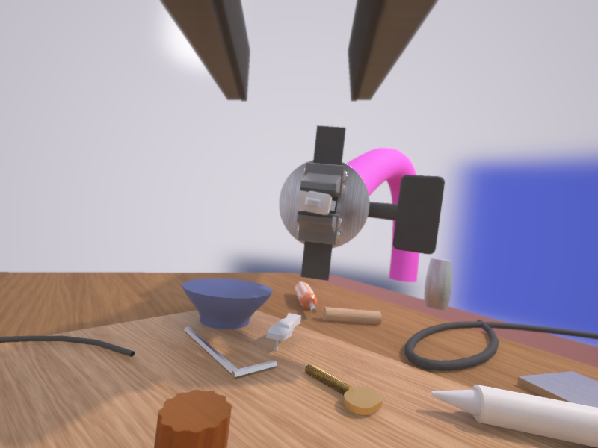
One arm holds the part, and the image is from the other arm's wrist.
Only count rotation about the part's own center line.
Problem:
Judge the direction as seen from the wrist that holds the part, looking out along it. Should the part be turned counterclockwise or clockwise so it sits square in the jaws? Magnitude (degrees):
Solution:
5 degrees clockwise
